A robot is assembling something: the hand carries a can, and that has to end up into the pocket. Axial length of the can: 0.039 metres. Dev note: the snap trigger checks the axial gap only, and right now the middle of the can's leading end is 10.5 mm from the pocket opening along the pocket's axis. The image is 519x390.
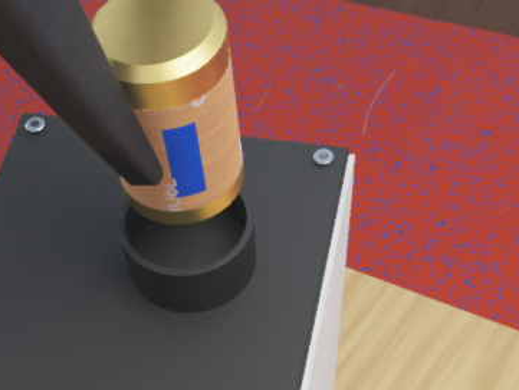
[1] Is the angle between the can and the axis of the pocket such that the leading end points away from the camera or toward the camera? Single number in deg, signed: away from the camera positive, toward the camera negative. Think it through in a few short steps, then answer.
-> If it were straight, the can would be seen about 43° from end-on
It's seen about 44° from end-on
Its rear end leans 44 - 43 = 1° away from the camera, so its leading end points toward the camera
Answer: -1
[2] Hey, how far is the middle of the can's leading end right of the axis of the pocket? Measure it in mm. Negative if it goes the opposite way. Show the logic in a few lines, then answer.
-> Leading end at [184, 184], pocket at [185, 219]
Gap along the axis ≈ 10.5 mm
Pushed straight in, it lands at [190, 217]
Its miss has a component of 4.6 px right
Scale that way ≈ 4.64 px/mm
Offset = 4.6 / 4.64 = 1.0 mm
Answer: 1.0
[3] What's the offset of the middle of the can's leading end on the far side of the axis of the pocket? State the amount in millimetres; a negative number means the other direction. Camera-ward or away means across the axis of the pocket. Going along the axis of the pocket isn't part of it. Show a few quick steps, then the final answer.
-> Leading end at [184, 184], pocket at [185, 219]
Gap along the axis ≈ 10.5 mm
Pushed straight in, it lands at [190, 217]
Its miss has a component of 1.2 px away from the camera
Scale that way ≈ 3.61 px/mm
Offset = 1.2 / 3.61 = 0.3 mm
Answer: 0.3
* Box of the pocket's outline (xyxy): [125, 172, 246, 269]
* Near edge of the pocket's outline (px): [193, 268]
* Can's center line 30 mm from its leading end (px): [161, 66]
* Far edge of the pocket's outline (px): [178, 173]
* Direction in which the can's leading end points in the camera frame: [0.09, 0.48, 0.87]
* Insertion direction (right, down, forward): [0.06, 0.47, 0.88]
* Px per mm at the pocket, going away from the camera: 3.6
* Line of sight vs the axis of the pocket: 41°
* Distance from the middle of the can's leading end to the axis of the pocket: 1.0 mm
